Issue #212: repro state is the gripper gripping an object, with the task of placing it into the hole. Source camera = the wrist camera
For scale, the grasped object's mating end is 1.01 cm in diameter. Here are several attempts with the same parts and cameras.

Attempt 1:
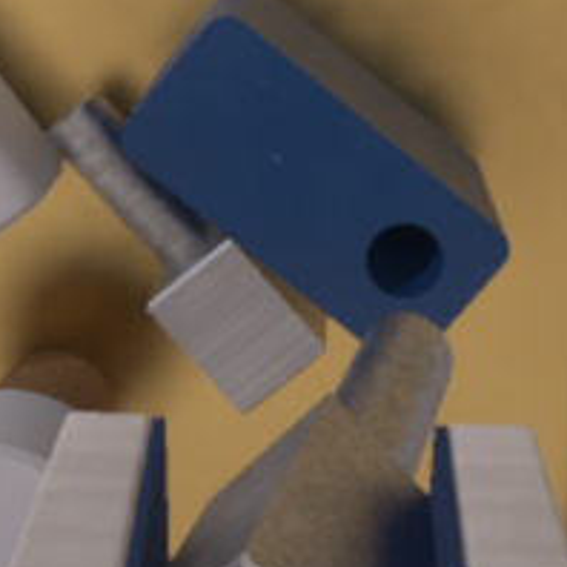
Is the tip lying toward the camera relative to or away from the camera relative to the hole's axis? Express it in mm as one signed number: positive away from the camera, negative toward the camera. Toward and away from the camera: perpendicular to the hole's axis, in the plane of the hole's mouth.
-0.6
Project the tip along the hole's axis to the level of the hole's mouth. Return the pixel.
(394, 257)
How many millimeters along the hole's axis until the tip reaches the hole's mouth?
27.1 mm

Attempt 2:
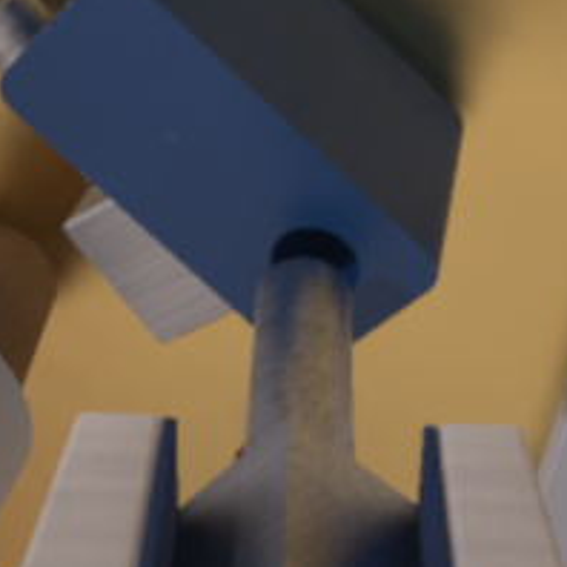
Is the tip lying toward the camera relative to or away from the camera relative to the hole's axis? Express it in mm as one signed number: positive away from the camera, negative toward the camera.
-0.1
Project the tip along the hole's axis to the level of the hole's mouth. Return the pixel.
(314, 264)
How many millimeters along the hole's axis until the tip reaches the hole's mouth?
5.5 mm

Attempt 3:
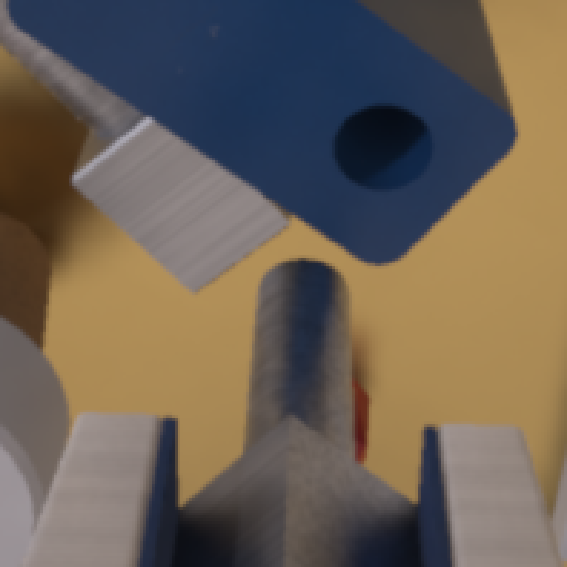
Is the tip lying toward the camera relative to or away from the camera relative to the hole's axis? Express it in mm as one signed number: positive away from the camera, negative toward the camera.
+17.5
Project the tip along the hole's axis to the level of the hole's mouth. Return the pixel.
(303, 288)
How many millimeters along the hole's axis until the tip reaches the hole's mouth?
1.4 mm

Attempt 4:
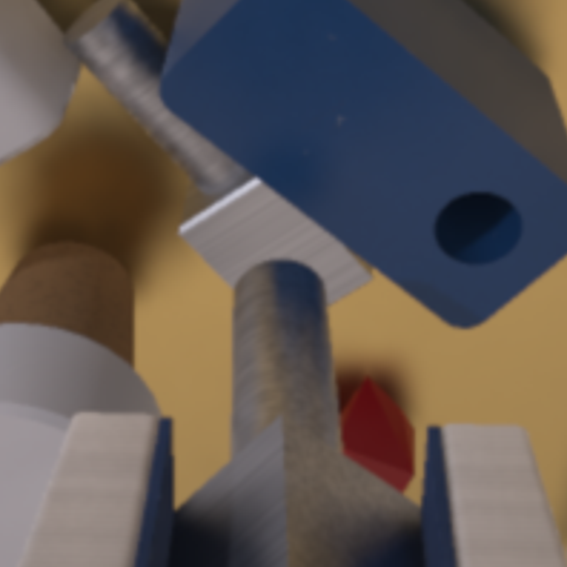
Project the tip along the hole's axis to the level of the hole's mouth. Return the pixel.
(283, 231)
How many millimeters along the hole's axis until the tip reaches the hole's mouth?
11.5 mm

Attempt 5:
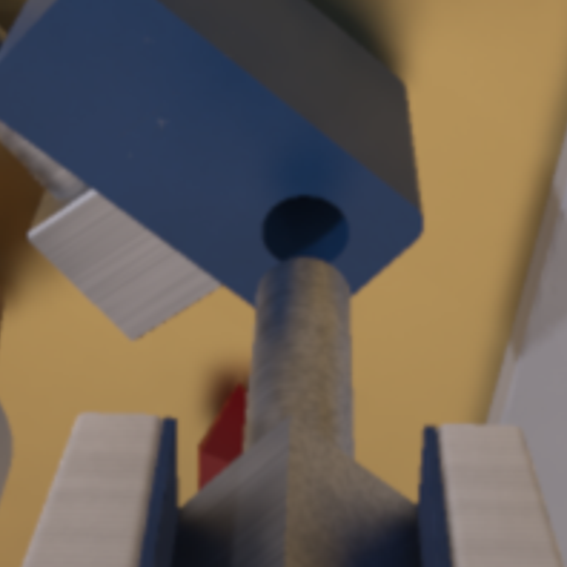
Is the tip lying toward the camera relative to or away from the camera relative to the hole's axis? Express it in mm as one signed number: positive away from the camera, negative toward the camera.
0.0
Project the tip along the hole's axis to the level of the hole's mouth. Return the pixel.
(305, 232)
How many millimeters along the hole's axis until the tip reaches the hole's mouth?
11.5 mm

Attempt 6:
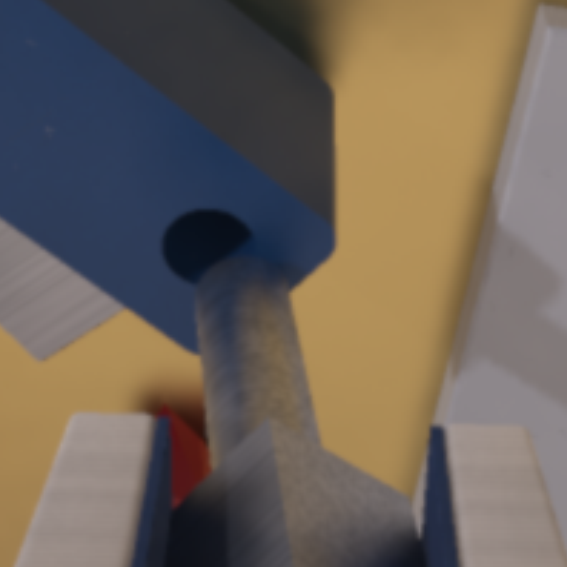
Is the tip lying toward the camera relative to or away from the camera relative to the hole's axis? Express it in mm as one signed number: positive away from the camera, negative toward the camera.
+3.5
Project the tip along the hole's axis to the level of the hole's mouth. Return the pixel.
(243, 278)
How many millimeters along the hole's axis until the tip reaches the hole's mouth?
2.6 mm

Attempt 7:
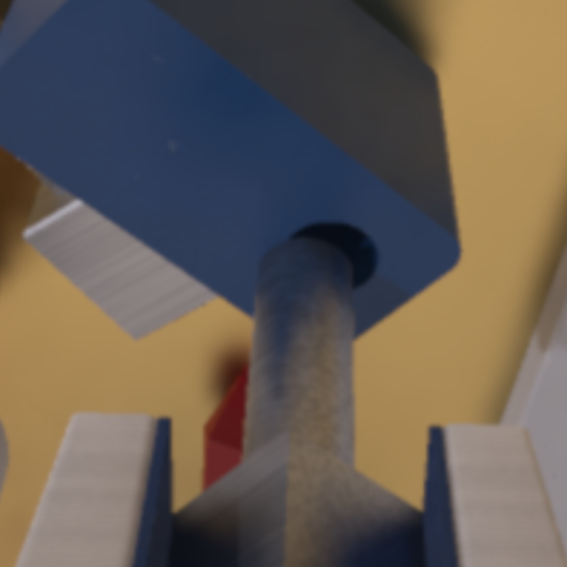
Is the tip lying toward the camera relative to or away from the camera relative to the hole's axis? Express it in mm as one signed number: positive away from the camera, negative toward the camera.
+2.1
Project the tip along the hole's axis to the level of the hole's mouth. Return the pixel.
(304, 273)
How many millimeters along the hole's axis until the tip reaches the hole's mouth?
0.2 mm

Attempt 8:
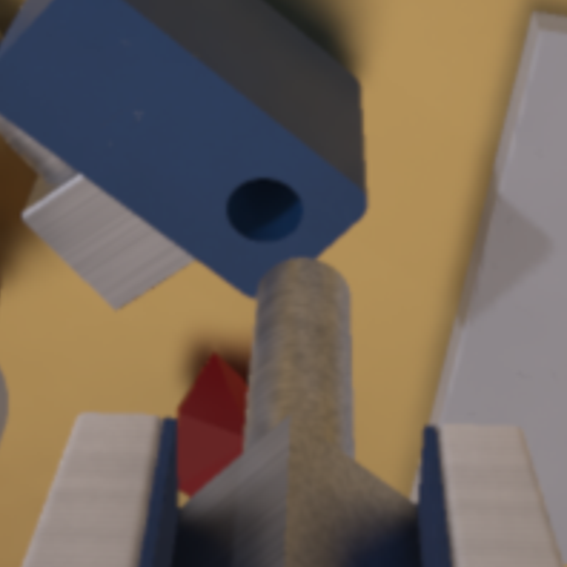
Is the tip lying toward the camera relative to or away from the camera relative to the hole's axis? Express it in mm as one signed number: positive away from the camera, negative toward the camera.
-9.5
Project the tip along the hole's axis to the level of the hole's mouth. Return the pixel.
(307, 151)
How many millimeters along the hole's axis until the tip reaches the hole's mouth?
28.8 mm
